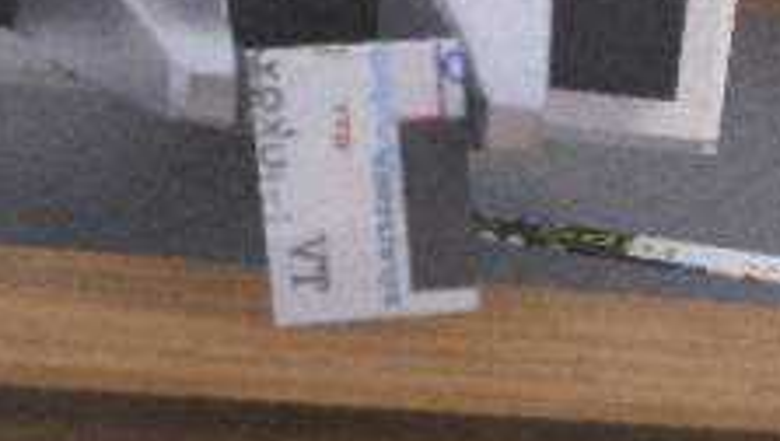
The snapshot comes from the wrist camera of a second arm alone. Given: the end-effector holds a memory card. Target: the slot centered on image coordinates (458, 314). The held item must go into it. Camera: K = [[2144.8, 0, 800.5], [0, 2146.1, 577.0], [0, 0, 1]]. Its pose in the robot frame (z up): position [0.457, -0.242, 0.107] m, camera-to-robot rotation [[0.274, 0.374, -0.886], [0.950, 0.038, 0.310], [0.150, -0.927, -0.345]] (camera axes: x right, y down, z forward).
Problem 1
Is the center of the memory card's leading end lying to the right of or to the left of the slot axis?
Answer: Left
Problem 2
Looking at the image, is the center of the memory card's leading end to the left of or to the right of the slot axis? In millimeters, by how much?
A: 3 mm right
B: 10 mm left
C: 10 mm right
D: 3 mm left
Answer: B
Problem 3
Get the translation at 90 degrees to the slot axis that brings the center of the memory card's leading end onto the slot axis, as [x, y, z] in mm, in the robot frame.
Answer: [-13.3, 11.7, 0.0]
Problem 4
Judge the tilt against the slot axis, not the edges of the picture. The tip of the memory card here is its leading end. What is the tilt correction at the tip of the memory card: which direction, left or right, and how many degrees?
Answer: Left, 9.5°
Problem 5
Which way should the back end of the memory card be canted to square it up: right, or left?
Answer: It should be canted right.
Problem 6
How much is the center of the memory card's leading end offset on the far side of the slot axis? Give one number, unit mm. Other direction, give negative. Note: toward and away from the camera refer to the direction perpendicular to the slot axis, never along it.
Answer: -15
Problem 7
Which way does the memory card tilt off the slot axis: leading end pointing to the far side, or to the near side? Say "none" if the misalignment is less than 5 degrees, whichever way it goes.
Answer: none
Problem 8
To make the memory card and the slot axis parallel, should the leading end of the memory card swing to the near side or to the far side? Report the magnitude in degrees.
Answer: Near side, 0.7 degrees
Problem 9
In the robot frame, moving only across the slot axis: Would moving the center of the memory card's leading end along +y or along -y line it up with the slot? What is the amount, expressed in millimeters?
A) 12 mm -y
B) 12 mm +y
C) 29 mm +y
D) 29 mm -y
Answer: B
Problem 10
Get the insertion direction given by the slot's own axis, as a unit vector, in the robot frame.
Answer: [0.00, 0.00, -1.00]
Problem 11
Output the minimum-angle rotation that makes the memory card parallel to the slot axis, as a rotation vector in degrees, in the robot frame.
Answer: [-10, 1, 0]
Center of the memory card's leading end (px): (377, 316)
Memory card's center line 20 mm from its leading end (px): (362, 150)
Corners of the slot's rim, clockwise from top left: (360, 303), (551, 318), (554, 324), (362, 309)
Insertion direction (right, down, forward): [-0.15, 0.93, 0.34]
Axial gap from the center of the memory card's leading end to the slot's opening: 2 mm
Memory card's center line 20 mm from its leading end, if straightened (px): (391, 151)
